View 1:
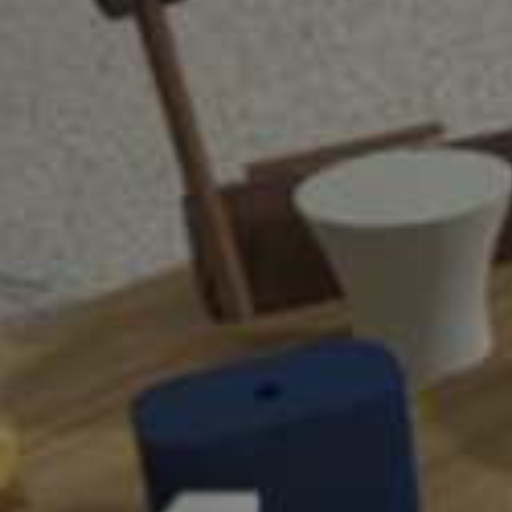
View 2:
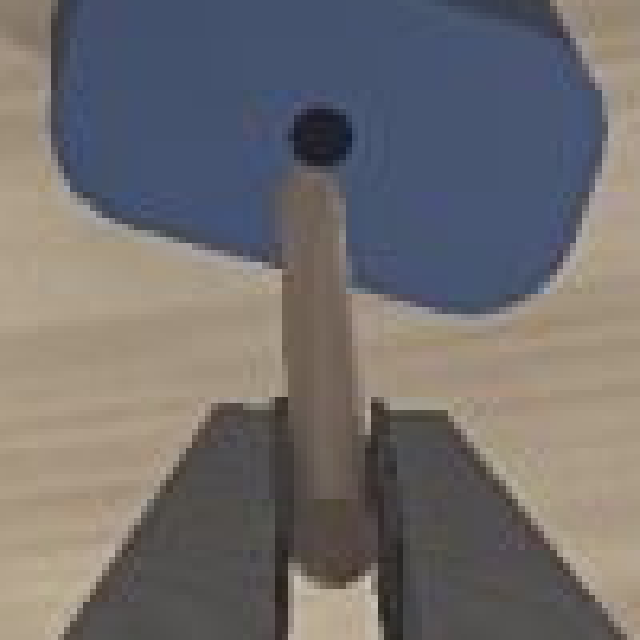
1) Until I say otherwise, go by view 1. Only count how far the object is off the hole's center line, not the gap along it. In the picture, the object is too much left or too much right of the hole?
Too much left
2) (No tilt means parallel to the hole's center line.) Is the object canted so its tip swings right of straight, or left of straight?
Right
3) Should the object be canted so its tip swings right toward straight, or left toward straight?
Left
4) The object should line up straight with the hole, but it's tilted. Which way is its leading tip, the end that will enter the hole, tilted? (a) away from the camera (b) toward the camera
b
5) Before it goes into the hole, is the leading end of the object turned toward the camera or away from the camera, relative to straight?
toward
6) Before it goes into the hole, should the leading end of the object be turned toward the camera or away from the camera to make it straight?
away
